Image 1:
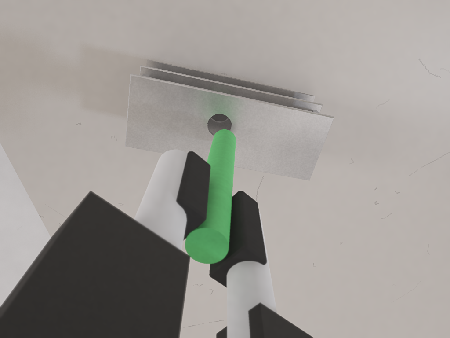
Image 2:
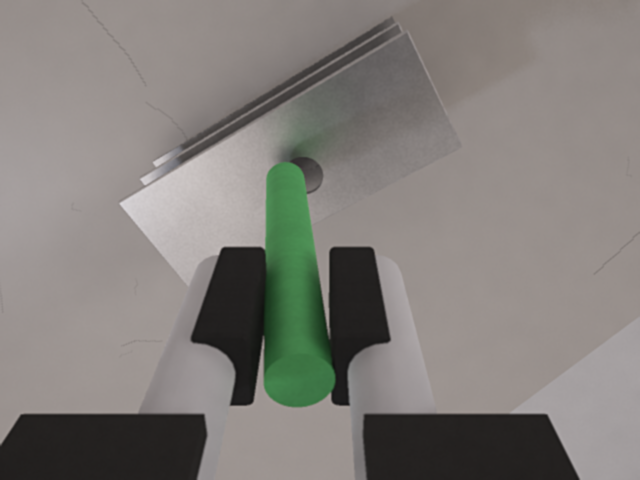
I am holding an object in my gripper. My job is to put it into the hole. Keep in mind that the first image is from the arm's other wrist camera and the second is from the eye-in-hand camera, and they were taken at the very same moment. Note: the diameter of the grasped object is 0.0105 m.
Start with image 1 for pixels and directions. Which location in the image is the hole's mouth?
(219, 125)
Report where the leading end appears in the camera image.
(224, 140)
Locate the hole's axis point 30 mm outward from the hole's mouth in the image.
(219, 153)
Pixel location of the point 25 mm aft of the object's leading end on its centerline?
(220, 161)
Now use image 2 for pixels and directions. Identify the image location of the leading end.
(285, 180)
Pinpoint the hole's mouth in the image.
(303, 176)
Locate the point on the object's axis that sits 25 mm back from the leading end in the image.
(288, 221)
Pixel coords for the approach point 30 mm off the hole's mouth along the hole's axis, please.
(298, 221)
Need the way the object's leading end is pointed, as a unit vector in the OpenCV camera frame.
[-0.08, -0.48, 0.87]
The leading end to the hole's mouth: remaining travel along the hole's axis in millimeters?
7.6 mm
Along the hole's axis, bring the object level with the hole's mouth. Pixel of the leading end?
(287, 170)
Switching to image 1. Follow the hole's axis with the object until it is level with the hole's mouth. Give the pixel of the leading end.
(224, 134)
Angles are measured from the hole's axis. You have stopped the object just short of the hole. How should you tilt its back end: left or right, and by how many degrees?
Right, 4°
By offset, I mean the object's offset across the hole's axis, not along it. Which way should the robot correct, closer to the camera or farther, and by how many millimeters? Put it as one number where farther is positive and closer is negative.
-4.3 mm
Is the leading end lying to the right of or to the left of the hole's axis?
Right
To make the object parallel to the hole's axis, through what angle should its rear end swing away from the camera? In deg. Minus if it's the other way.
4
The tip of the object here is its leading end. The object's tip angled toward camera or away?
away
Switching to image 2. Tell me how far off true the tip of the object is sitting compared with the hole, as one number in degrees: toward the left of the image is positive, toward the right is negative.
6°
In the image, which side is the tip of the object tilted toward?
Left
